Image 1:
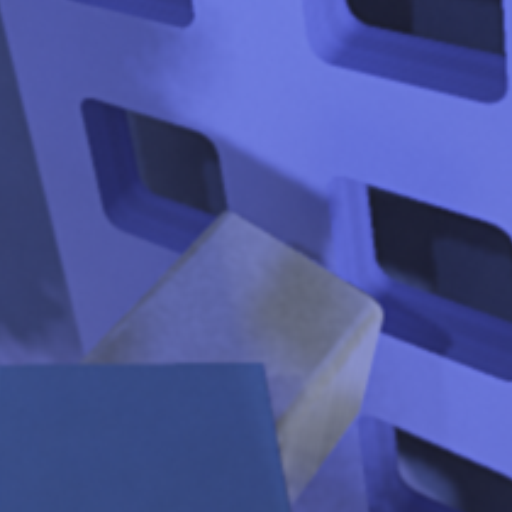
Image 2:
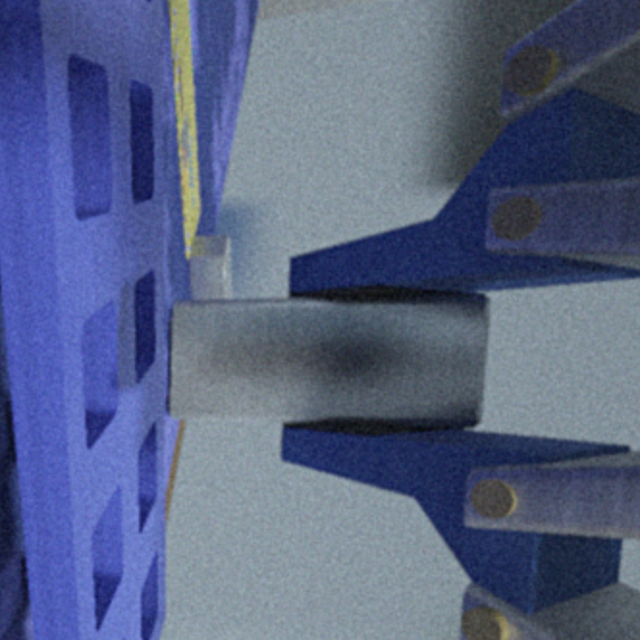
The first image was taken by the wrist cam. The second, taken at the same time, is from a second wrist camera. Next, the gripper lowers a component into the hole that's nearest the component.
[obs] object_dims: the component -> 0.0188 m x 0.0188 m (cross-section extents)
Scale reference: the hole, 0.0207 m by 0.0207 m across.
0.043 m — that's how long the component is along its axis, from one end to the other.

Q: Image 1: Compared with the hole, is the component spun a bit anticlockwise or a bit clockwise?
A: clockwise
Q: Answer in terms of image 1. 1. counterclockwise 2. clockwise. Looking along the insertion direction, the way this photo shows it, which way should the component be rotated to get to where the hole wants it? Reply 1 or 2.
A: 1
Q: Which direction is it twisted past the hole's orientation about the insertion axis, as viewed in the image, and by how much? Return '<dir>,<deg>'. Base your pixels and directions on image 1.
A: clockwise,16
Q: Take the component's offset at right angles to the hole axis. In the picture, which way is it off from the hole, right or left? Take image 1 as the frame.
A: left
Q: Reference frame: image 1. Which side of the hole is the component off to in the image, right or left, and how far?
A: Left, 8.2 mm
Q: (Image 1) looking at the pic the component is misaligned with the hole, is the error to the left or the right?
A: to the left
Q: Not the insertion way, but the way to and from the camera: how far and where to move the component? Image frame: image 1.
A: 4.5 mm closer to the camera
